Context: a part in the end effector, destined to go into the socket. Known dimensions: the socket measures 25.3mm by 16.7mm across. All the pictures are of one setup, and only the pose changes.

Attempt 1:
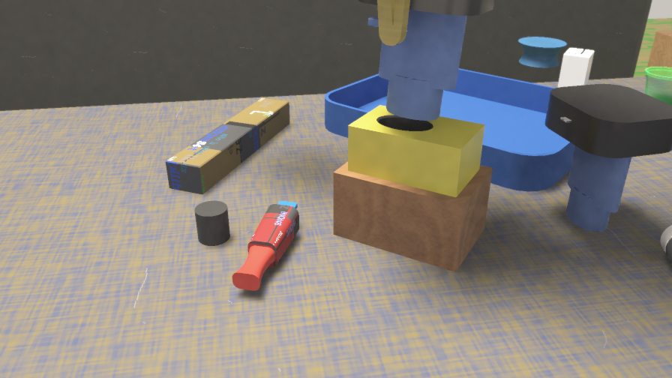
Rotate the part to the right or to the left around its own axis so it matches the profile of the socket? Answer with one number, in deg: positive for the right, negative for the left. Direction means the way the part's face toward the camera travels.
-3
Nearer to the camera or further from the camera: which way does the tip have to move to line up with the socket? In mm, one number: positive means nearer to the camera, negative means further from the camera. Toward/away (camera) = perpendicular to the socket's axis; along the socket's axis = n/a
-0.7
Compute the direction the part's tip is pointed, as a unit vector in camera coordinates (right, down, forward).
[-0.07, 0.90, 0.43]

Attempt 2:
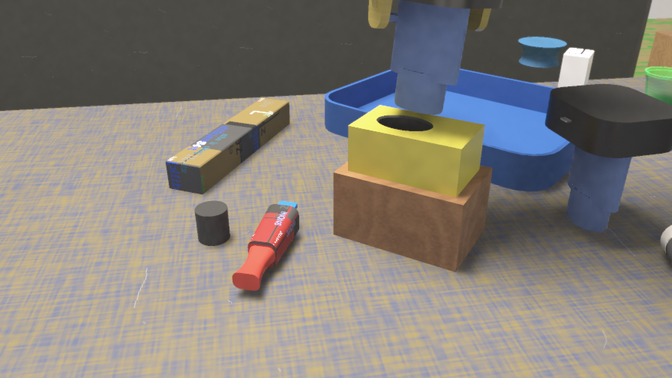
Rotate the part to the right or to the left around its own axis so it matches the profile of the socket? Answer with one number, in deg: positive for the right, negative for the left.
13
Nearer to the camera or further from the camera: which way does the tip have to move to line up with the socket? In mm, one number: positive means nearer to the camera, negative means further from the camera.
7.6
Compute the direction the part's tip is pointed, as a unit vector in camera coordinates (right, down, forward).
[-0.09, 0.92, 0.39]

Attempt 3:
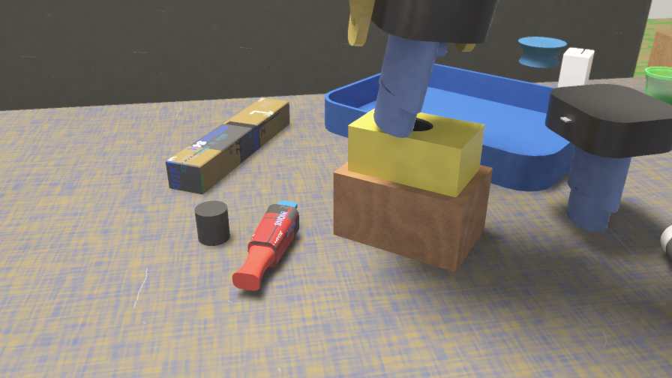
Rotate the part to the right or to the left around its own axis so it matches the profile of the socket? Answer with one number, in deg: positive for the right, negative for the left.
42
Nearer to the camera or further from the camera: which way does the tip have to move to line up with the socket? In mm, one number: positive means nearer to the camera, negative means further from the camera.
-8.3
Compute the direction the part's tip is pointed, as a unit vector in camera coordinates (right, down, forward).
[-0.16, 0.82, 0.55]

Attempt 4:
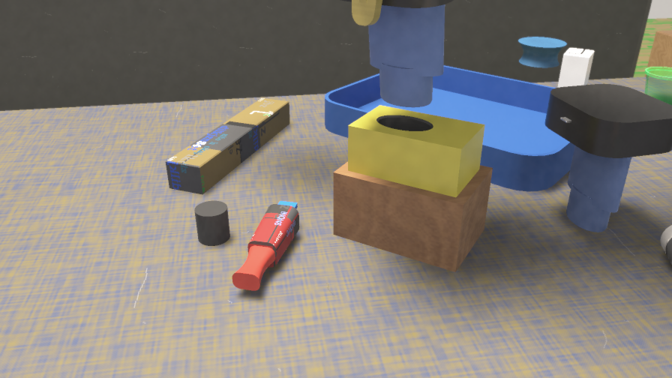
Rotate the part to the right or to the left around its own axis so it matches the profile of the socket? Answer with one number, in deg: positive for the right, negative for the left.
7
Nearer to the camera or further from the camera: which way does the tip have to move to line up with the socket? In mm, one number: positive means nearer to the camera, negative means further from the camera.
-0.1
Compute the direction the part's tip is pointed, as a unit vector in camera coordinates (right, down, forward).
[0.08, 0.84, 0.53]

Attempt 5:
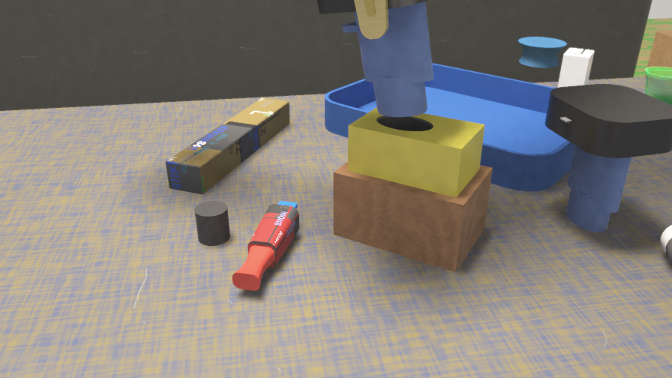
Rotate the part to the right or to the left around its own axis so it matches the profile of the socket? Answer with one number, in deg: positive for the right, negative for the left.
11
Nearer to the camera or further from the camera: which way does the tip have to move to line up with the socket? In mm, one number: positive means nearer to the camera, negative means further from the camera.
-4.1
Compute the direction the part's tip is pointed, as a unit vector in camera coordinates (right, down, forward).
[0.17, 0.90, 0.39]

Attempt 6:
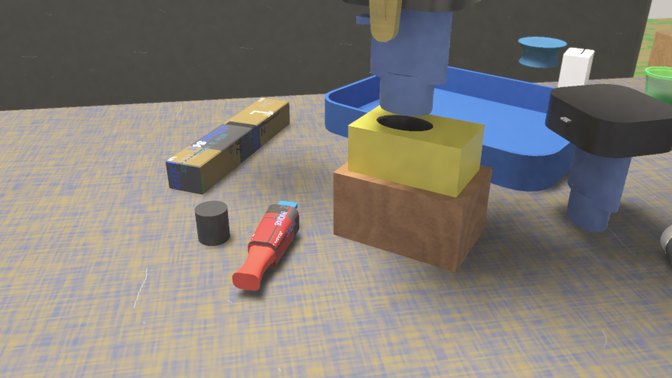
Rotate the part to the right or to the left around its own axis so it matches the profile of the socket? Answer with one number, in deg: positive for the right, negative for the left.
0
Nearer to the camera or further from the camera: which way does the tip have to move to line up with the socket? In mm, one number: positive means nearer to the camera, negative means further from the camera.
0.0
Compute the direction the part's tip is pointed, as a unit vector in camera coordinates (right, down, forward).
[0.00, 0.89, 0.46]

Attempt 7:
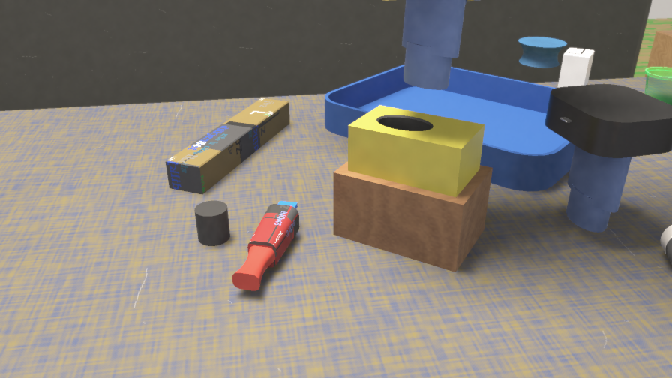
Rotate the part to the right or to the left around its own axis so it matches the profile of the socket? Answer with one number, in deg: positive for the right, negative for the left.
31
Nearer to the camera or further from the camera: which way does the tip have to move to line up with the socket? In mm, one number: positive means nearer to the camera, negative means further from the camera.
3.5
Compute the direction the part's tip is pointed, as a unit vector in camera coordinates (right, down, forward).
[-0.05, 0.92, 0.38]

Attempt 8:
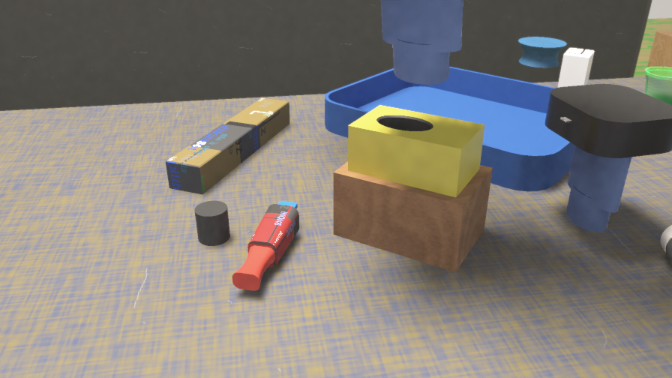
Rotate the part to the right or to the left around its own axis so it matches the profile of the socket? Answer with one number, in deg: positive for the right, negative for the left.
5
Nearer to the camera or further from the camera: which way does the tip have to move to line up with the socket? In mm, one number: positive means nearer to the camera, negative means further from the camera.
-4.4
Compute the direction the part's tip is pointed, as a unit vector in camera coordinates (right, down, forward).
[0.09, 0.80, 0.59]
